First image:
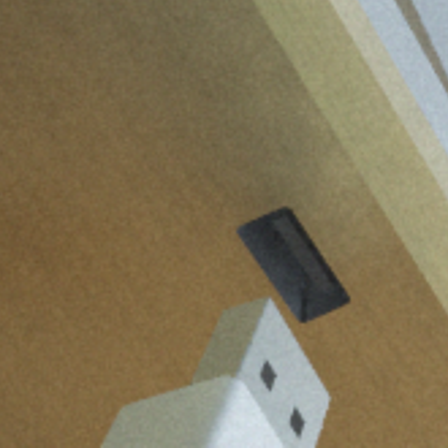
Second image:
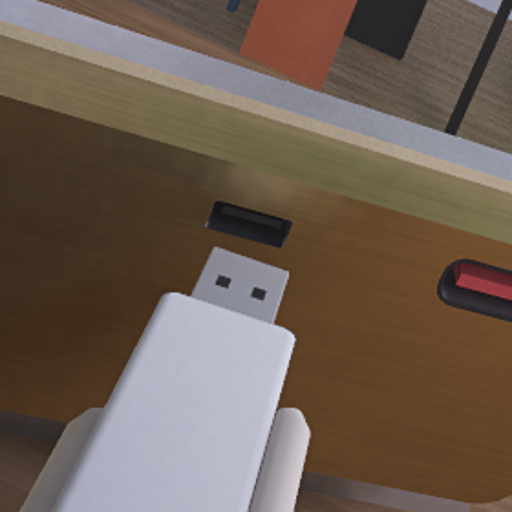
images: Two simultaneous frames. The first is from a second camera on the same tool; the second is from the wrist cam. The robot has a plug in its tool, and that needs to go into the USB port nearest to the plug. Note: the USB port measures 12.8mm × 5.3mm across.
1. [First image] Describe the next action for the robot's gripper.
Swing the plug's back end 10.9° to the right, pivoting on its leading end. Move the plug 0.0005 m to the right and 0.0022 m nearer to the camera. Then push it straight in.

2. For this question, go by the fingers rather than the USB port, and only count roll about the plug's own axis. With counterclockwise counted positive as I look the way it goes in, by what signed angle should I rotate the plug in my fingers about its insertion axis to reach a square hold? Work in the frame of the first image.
24.5°

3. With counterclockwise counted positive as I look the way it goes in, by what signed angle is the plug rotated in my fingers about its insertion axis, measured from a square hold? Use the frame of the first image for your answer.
-24.5°

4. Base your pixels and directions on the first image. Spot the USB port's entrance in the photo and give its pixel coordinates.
(294, 266)

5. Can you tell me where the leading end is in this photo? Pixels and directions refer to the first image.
(277, 353)

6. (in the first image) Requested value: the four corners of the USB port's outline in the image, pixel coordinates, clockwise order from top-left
(233, 228), (288, 204), (353, 302), (300, 325)

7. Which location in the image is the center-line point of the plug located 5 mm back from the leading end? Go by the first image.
(260, 399)

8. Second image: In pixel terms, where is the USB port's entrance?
(249, 224)

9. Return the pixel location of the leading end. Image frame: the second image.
(247, 268)

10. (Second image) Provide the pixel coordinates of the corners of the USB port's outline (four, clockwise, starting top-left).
(215, 199), (293, 221), (282, 248), (204, 227)

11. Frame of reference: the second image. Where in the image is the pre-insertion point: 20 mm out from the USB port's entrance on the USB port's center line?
(226, 312)

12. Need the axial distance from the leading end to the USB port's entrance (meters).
0.0081 m

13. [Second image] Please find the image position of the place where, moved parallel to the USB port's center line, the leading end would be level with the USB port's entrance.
(255, 235)

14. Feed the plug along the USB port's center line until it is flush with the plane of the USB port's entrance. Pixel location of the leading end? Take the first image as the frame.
(286, 285)
